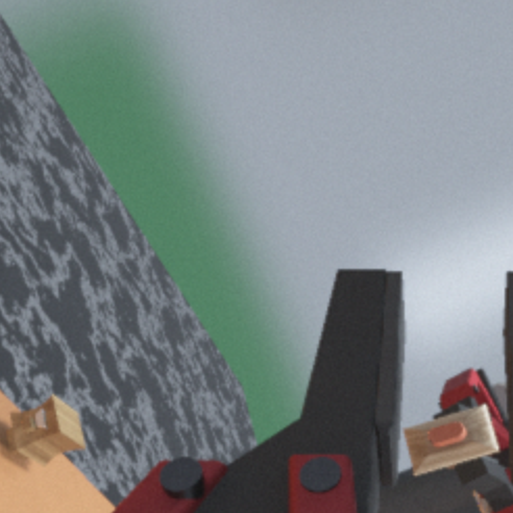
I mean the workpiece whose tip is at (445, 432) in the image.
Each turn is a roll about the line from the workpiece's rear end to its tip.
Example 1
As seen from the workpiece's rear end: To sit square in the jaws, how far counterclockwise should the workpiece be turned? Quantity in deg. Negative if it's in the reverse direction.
-9
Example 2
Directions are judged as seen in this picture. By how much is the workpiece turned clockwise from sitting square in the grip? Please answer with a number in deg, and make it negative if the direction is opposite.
9
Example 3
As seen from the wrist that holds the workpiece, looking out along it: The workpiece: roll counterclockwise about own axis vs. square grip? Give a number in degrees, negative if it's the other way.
9
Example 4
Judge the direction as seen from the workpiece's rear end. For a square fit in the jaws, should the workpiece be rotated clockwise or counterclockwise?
Clockwise
